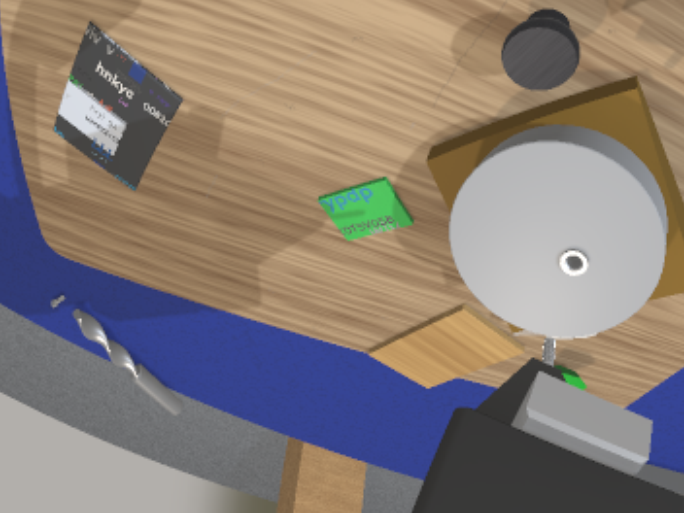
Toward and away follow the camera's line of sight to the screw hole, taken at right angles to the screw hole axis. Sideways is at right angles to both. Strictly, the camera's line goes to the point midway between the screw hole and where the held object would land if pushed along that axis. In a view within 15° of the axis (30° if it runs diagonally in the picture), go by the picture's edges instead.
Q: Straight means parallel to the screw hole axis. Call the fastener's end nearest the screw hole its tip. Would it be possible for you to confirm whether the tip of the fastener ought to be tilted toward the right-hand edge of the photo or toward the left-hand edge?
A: It ought to be tilted toward the right-hand edge.

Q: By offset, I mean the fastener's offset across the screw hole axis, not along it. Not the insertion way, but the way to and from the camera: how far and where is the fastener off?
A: 3.6 mm too close to the camera

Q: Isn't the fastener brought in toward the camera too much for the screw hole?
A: Yes

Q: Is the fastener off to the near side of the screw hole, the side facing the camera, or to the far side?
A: near
